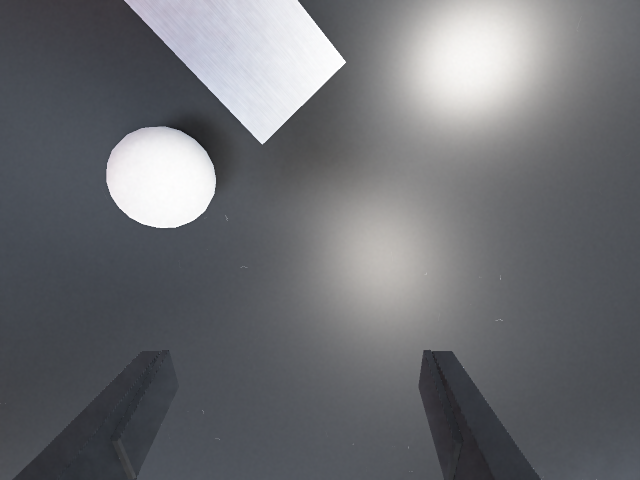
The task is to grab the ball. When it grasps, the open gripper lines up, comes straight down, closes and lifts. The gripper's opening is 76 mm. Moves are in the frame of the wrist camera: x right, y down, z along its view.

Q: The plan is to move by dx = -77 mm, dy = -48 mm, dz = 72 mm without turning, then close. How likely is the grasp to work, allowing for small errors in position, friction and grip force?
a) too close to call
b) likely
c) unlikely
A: c

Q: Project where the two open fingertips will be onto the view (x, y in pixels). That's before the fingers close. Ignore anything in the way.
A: (83, 224) and (229, 223)

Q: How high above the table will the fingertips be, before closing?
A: 13 mm
